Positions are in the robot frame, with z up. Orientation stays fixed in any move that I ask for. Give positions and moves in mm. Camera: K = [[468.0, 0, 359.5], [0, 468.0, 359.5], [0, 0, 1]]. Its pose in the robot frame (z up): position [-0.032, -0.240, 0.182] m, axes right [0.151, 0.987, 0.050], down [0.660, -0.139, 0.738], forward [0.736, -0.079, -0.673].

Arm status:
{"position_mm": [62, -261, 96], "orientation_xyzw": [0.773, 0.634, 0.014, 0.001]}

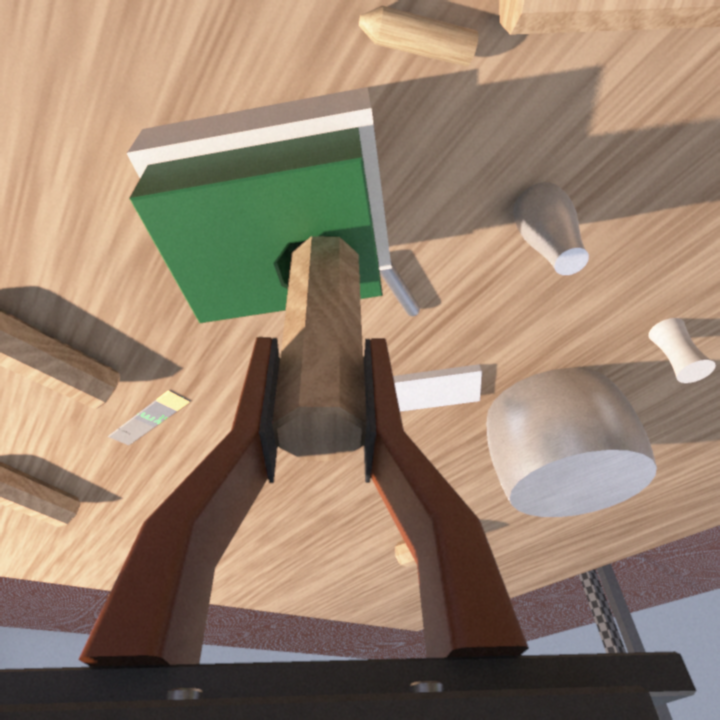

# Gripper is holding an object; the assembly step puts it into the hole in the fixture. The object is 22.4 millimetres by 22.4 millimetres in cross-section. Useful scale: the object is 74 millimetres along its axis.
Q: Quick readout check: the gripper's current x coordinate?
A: 62
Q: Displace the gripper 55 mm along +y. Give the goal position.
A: [62, -206, 96]
